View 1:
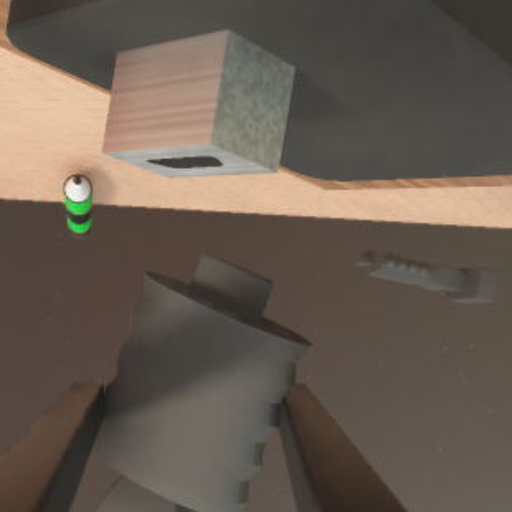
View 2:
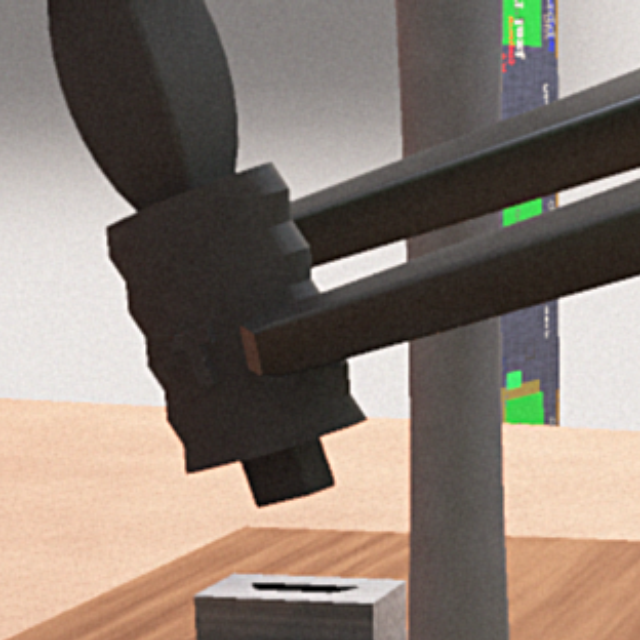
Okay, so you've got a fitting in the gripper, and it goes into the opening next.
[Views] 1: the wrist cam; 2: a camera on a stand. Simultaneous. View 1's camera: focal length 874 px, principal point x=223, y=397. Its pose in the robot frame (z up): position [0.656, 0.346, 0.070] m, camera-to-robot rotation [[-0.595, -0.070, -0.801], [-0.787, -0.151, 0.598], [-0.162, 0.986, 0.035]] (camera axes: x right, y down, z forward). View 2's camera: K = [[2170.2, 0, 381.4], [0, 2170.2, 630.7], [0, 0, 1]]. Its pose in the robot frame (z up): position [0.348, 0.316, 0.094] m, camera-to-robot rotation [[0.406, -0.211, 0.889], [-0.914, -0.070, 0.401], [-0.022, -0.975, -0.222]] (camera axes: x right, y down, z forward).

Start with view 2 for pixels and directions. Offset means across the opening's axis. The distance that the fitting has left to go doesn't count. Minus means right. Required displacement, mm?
-1 mm

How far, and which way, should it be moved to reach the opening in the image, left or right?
1 mm right

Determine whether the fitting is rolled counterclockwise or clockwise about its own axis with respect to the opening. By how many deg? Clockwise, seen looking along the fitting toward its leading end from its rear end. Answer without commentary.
clockwise, 24 deg

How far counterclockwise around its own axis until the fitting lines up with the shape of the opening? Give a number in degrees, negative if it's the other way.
24

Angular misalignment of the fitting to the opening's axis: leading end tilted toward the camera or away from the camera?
toward

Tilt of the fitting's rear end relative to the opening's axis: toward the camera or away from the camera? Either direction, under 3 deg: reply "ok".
away

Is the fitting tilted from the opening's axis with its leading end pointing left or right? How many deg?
right, 17 deg

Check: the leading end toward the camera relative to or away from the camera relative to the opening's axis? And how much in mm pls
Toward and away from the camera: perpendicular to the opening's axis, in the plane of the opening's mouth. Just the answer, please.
toward, 11 mm

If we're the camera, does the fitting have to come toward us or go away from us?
away from us
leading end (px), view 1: x=241, y=268
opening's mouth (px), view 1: x=187, y=162
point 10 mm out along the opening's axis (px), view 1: x=175, y=236
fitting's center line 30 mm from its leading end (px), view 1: x=170, y=456
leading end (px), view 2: x=291, y=498
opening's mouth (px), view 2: x=301, y=587
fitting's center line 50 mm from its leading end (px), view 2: x=135, y=49
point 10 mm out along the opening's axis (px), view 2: x=298, y=501
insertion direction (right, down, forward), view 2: [0.02, 0.97, 0.22]
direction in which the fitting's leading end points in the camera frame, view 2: [0.32, 0.93, 0.16]
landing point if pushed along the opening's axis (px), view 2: x=295, y=607
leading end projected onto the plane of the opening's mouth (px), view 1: x=255, y=182
